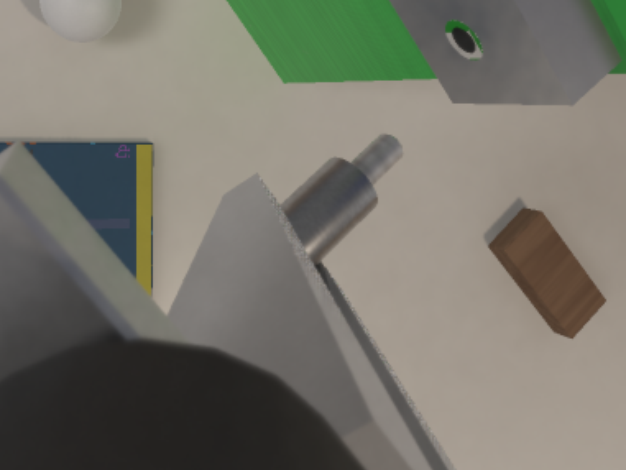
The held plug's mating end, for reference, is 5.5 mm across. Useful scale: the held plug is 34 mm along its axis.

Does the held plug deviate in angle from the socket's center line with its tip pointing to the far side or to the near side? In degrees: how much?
far side, 9°

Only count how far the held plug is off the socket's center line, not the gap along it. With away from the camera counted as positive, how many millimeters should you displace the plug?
9 mm

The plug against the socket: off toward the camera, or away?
toward the camera
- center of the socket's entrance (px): (463, 40)
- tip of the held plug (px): (393, 143)
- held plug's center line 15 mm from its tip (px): (336, 198)
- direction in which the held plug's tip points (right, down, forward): [0.70, -0.65, 0.30]
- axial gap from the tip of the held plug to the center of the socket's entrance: 0.027 m
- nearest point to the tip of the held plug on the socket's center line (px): (359, 132)
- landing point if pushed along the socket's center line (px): (503, 45)
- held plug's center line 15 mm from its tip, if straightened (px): (330, 199)
